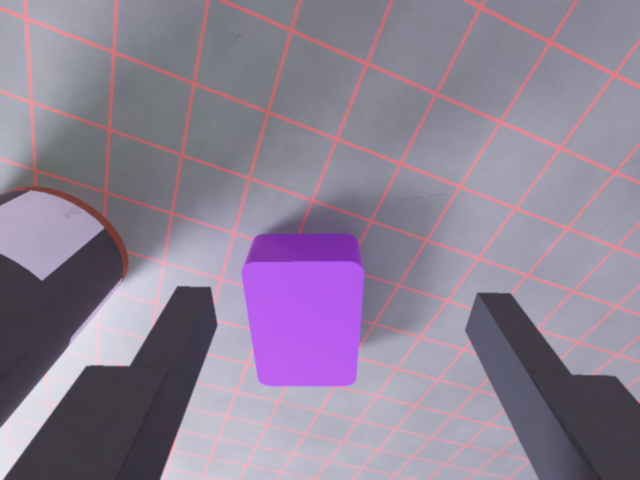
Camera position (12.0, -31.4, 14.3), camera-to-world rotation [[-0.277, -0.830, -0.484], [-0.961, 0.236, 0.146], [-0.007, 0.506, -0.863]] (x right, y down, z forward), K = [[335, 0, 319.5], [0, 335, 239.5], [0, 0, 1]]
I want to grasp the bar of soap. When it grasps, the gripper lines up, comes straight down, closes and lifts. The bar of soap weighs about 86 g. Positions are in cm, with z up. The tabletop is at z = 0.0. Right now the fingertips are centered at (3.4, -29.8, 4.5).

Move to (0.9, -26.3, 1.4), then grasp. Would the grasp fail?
No.

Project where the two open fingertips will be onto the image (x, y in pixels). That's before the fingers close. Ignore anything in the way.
(190, 313) and (380, 317)

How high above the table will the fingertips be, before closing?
1.4 cm

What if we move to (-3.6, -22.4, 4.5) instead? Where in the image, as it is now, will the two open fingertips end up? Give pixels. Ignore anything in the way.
(143, 433) and (332, 436)

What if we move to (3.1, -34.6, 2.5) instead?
(335, 252) and (568, 258)

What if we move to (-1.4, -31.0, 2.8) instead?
(290, 347) and (488, 351)
